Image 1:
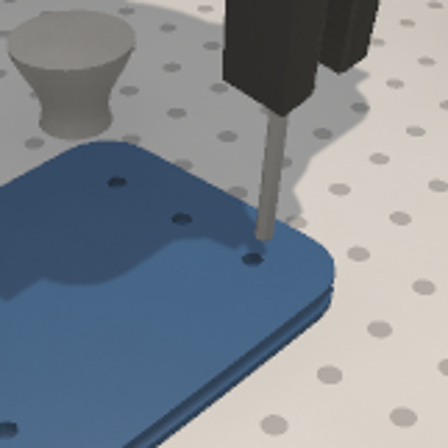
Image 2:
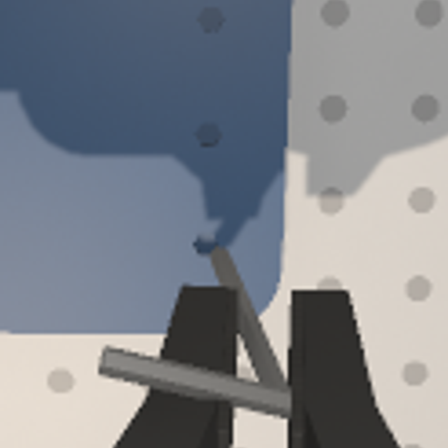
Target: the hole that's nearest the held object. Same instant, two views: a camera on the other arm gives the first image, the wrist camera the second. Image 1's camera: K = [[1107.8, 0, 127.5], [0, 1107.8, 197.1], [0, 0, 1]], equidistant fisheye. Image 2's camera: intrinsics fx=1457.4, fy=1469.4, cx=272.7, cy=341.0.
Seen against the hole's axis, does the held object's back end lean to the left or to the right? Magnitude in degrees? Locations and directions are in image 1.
Right, 3 degrees
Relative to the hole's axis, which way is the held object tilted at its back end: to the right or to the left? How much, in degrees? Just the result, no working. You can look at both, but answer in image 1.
Right, 3 degrees
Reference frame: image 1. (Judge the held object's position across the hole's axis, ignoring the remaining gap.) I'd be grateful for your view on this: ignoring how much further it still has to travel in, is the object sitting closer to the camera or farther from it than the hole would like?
farther
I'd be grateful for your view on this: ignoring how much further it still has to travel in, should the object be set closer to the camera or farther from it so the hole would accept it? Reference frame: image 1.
closer
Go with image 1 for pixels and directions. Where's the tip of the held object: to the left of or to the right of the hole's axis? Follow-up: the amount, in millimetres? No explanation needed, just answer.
Right, 1.7 mm
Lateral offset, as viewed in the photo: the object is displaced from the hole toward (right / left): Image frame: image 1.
Right
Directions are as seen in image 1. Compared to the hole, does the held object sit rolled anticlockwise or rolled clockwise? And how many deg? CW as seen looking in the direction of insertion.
Unclear from this view: probably between 24 degrees clockwise and 15 degrees anticlockwise. A closer look or another angle would help.
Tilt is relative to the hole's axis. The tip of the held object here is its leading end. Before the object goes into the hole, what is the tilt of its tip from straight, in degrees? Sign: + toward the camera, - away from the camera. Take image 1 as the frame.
+2°
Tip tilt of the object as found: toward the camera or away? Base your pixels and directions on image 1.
As found, the tip is tilted 2° toward the camera.
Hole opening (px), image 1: (252, 259)
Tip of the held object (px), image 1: (263, 236)
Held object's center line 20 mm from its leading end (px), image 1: (276, 134)
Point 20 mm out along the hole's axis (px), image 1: (256, 161)
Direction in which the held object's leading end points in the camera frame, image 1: [-0.03, 0.83, 0.56]
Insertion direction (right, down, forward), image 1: [0.03, 0.81, 0.59]
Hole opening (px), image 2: (206, 244)
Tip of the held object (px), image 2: (219, 256)
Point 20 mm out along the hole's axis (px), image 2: (212, 280)
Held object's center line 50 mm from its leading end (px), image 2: (269, 375)
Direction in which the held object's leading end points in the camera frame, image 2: [-0.15, -0.33, 0.93]
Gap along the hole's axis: 4.2 mm
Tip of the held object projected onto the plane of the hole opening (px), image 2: (218, 249)
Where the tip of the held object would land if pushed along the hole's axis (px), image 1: (262, 256)
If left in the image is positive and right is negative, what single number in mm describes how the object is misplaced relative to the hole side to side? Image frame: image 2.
-1.8 mm
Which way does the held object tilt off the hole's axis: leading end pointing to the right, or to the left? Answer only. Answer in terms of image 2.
Left
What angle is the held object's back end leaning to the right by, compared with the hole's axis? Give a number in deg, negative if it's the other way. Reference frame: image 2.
4
